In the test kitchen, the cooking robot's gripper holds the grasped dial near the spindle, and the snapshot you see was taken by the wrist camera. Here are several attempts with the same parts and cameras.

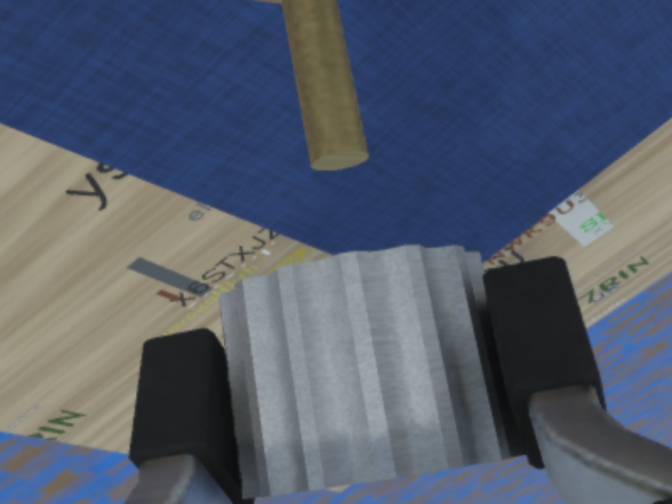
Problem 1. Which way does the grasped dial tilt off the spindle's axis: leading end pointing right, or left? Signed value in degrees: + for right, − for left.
+1
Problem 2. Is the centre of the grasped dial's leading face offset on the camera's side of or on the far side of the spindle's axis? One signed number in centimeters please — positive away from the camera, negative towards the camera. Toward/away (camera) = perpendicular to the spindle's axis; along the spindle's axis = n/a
-0.2
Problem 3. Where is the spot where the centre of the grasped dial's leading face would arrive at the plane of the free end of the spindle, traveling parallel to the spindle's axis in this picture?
(326, 160)
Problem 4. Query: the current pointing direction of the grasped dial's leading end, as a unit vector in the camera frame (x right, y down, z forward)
[-0.14, -0.92, 0.37]
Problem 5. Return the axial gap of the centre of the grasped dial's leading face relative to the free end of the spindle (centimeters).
1.6 cm

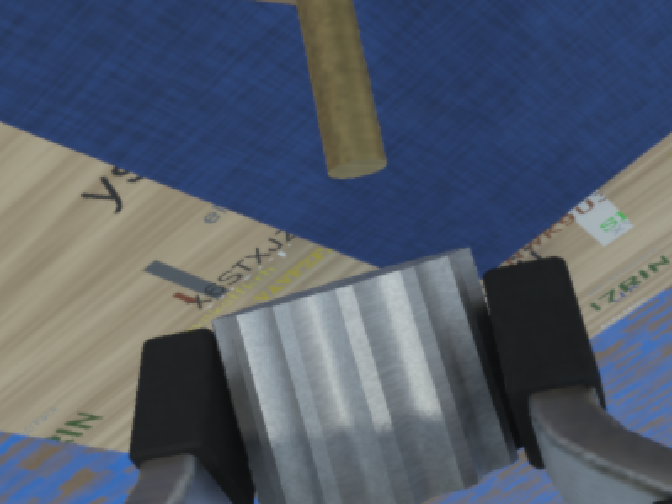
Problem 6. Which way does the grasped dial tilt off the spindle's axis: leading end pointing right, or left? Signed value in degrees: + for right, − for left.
-5
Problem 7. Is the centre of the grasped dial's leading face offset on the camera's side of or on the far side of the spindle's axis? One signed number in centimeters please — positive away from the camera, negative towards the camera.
-0.1
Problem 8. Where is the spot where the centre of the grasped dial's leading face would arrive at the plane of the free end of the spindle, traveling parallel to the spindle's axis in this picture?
(319, 173)
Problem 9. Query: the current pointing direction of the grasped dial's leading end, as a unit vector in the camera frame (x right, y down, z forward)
[-0.27, -0.95, 0.17]
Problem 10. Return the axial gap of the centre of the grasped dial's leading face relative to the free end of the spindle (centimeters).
1.5 cm

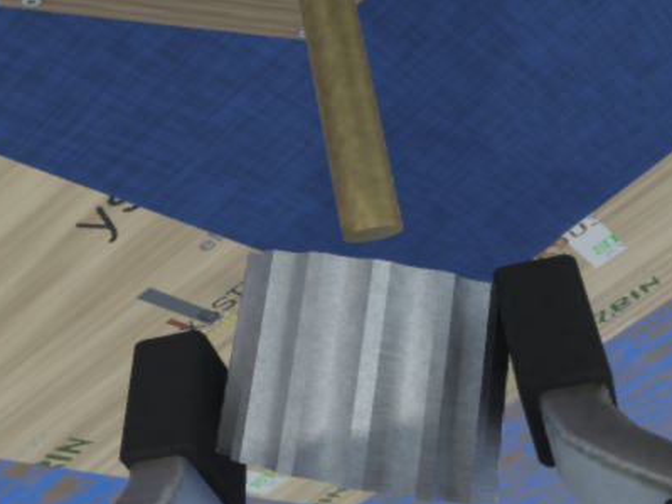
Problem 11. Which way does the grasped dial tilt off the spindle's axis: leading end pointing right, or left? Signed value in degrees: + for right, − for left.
+19
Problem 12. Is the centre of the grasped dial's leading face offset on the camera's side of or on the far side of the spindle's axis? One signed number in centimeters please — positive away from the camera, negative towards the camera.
-0.1
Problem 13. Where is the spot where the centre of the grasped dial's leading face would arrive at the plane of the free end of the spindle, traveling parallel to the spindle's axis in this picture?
(369, 232)
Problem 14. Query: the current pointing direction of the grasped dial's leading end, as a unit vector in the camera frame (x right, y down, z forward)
[0.16, -0.95, 0.27]
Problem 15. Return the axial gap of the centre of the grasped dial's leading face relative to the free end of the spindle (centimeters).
0.6 cm

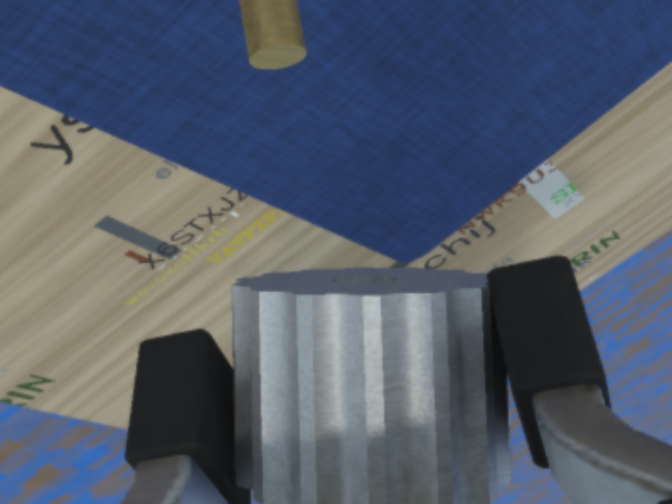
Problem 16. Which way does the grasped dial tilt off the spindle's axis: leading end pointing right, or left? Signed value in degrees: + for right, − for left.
+9
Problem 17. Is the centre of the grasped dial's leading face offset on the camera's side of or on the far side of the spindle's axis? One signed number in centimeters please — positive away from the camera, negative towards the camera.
+0.1
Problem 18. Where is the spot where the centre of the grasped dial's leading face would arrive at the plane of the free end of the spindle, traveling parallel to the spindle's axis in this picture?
(321, 51)
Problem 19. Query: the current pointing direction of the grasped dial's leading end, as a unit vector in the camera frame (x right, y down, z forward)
[-0.02, -1.00, 0.09]
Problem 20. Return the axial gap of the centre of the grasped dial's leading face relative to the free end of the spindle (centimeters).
3.2 cm

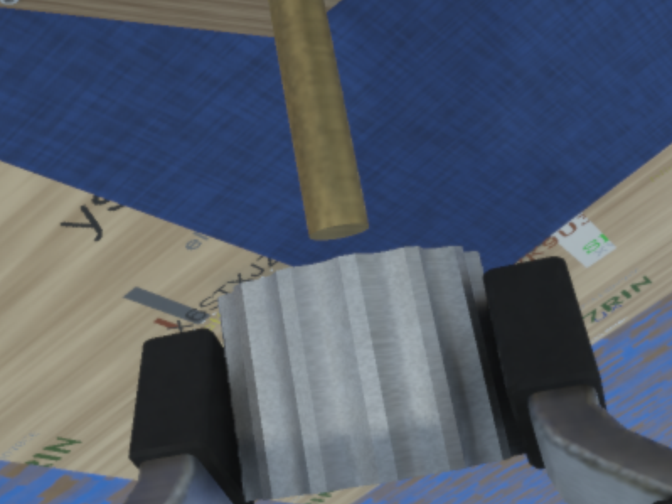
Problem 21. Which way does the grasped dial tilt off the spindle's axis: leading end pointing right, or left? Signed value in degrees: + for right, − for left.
0
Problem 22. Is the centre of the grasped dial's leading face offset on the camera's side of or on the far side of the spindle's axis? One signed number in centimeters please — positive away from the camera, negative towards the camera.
0.0
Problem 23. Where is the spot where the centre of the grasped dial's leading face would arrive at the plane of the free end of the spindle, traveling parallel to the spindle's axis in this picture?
(339, 232)
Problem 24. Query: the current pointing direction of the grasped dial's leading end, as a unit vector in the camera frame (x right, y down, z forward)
[-0.16, -0.92, 0.35]
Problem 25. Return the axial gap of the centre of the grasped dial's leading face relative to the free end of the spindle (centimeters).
0.6 cm

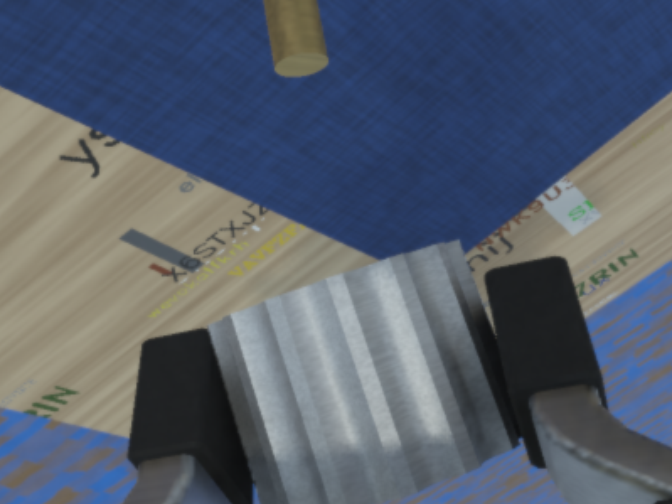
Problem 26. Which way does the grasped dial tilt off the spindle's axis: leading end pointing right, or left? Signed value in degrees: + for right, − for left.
-9
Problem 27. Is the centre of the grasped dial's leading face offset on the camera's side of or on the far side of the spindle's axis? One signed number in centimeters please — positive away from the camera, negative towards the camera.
-0.5
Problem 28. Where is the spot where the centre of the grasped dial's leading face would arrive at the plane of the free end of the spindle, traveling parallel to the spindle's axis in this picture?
(292, 52)
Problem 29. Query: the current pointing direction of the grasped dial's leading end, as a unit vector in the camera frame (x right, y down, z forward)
[-0.31, -0.92, 0.25]
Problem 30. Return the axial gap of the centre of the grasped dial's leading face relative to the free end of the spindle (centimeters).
3.3 cm

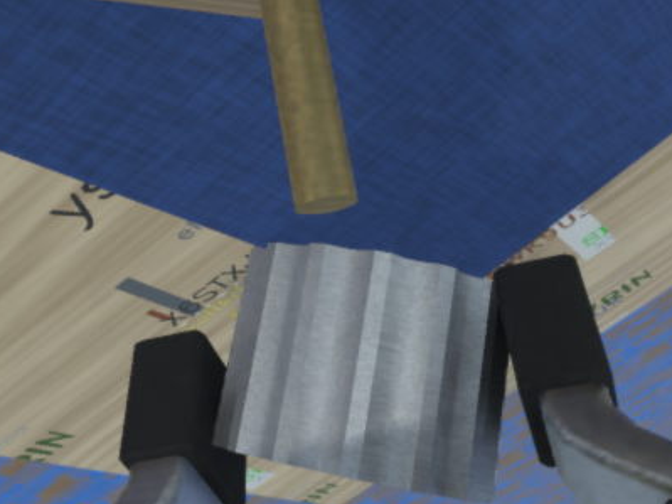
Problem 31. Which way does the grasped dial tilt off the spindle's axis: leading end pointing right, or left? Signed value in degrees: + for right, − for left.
+20
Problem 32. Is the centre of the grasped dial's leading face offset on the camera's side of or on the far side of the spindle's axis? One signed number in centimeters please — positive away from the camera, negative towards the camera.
+0.6
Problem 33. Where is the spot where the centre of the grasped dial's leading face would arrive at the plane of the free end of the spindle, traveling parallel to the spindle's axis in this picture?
(366, 208)
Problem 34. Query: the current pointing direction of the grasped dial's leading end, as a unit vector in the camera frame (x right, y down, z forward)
[0.19, -0.93, 0.32]
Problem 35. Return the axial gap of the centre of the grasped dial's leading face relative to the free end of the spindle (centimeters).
0.9 cm
